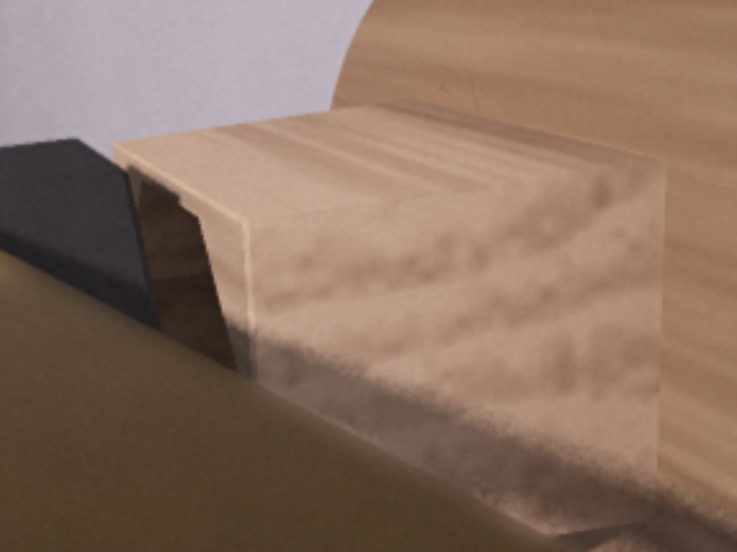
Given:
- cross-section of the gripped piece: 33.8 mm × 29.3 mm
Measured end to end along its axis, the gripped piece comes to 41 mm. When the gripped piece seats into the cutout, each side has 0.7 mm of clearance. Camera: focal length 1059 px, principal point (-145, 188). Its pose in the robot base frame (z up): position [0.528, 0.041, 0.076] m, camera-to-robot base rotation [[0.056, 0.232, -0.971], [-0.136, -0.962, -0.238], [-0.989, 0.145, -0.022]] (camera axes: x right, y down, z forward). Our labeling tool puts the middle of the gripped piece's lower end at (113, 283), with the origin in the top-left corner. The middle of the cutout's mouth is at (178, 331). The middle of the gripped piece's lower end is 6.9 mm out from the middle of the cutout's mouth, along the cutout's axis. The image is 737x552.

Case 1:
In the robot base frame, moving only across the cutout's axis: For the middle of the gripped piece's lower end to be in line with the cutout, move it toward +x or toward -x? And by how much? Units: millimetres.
1 mm -x
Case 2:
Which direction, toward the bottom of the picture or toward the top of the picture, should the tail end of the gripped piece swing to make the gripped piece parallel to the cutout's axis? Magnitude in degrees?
1 degree down
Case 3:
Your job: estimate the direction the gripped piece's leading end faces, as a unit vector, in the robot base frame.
[0.00, -0.03, -1.00]
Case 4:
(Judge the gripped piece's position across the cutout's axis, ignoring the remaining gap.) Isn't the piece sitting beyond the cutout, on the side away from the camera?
No
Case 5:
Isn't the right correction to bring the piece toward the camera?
No
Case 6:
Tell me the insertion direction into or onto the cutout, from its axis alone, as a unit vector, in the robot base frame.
[0.00, 0.00, -1.00]
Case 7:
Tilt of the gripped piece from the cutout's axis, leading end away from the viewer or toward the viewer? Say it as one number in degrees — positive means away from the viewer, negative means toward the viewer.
1
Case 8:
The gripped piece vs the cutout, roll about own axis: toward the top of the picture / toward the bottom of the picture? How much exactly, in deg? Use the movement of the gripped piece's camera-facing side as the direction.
0 degrees
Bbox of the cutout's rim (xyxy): [130, 184, 240, 487]
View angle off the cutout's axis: 73 degrees
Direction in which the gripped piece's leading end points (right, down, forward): [0.99, -0.12, 0.03]
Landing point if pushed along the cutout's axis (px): (176, 274)
